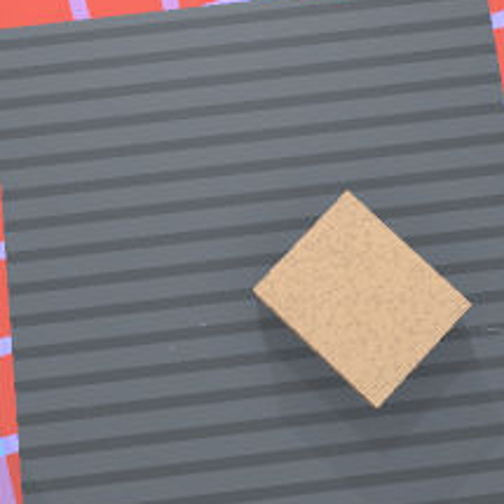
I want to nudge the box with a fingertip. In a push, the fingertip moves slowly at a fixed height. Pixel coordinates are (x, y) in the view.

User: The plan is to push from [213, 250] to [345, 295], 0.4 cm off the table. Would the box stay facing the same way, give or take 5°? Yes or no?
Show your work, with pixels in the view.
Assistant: In the view, it goes mostly right.
The center of mass is at [359, 299].
The push's line passes through the center of mass.
Pushing right, through the center of mass, slides it with almost no turn.
Answer: Yes
